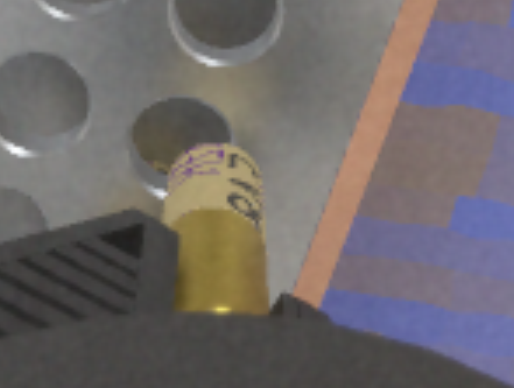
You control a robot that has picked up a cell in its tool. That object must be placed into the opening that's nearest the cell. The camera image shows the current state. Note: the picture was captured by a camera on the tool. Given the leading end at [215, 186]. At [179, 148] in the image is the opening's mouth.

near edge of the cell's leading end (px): [217, 141]
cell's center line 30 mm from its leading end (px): [210, 280]
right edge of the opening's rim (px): [231, 150]
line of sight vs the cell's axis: 23°
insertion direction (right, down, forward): [-0.01, -0.27, 0.96]
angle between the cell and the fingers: 0°
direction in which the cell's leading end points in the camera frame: [0.00, -0.28, 0.96]
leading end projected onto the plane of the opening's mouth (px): [215, 178]
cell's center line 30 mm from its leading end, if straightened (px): [213, 278]

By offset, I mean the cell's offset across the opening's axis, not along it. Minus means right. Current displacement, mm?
-5.6 mm

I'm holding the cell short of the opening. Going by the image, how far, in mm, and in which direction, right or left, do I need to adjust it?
5.6 mm, left

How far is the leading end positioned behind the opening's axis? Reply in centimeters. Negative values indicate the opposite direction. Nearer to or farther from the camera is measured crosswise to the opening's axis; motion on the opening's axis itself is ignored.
+0.46

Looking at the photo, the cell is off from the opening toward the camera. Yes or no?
No

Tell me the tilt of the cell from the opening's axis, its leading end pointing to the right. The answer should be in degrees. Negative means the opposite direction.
+1

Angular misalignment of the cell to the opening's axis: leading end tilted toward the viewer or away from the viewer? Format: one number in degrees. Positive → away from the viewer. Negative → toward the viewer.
-1
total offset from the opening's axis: 0.72 cm
